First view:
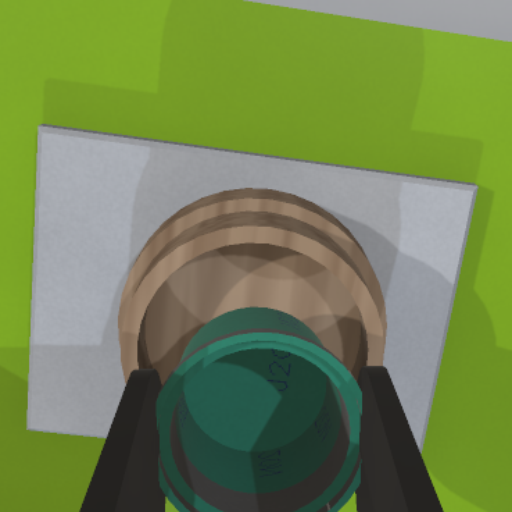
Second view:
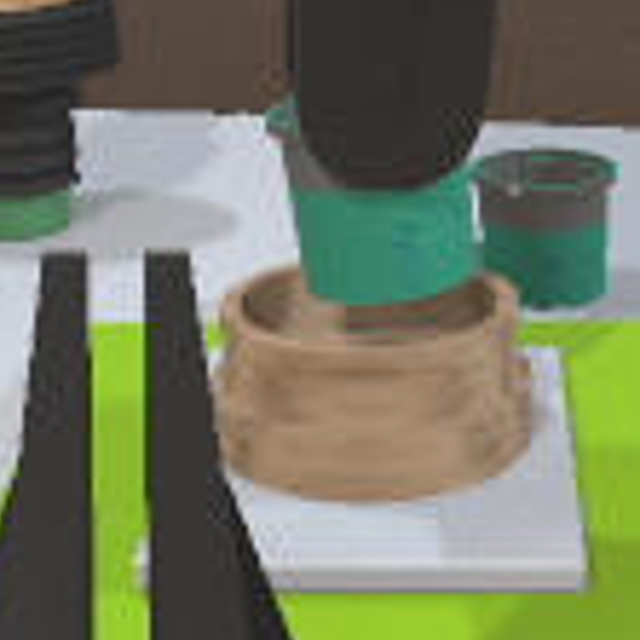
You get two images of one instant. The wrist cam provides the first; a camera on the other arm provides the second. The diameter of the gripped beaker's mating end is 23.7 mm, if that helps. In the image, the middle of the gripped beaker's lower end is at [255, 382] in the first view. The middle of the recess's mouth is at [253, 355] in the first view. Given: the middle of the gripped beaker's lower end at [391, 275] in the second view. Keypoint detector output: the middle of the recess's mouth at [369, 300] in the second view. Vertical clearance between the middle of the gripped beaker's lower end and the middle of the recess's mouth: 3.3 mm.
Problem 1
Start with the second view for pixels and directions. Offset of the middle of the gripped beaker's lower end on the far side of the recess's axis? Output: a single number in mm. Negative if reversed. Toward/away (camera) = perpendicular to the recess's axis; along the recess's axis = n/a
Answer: 1
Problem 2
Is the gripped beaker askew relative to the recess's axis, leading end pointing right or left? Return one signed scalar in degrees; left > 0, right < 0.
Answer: -6
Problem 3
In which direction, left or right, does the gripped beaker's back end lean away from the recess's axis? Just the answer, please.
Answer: left
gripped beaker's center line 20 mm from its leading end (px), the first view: [260, 428]
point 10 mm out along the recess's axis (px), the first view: [253, 381]
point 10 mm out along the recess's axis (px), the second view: [367, 230]
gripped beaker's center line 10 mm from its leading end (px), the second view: [382, 205]
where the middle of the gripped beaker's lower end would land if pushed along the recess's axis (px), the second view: [391, 298]
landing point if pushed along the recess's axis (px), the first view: [255, 374]
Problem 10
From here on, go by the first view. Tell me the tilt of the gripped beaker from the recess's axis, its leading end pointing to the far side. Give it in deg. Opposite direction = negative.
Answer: 6
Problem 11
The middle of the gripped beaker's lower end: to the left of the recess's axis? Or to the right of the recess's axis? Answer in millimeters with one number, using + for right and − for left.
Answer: 0
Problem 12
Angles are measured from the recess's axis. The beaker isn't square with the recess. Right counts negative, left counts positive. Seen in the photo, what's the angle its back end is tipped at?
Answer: -2°
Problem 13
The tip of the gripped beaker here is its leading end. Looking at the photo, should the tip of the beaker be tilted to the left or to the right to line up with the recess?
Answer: To the right.
